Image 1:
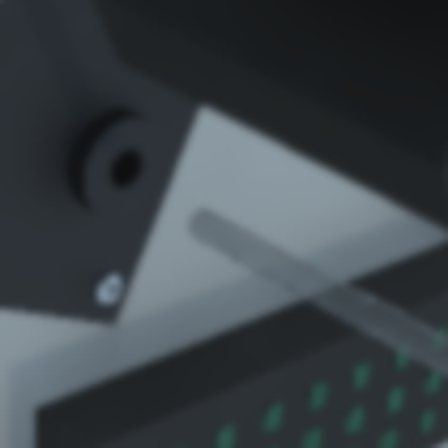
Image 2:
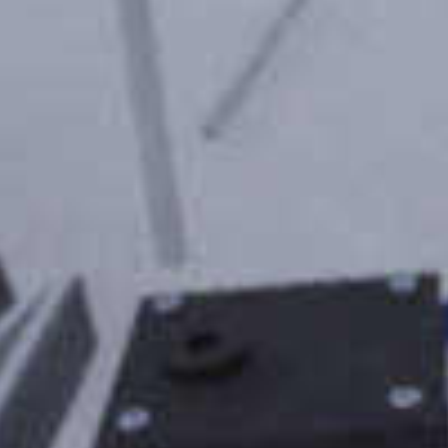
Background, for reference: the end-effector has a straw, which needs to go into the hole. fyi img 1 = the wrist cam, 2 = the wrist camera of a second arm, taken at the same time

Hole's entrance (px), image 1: (126, 168)
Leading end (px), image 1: (199, 222)
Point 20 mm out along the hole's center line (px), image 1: (242, 230)
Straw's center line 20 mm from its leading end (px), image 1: (318, 286)
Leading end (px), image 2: (174, 262)
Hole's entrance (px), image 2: (201, 341)
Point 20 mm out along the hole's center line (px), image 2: (179, 212)
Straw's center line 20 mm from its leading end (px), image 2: (151, 127)
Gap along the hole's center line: 11.7 mm
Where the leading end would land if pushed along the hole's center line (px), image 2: (187, 336)
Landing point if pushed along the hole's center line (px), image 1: (132, 186)
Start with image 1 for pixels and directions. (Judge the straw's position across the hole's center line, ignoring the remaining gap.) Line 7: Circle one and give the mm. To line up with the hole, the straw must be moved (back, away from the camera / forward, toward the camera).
Forward, toward the camera, 2.7 mm
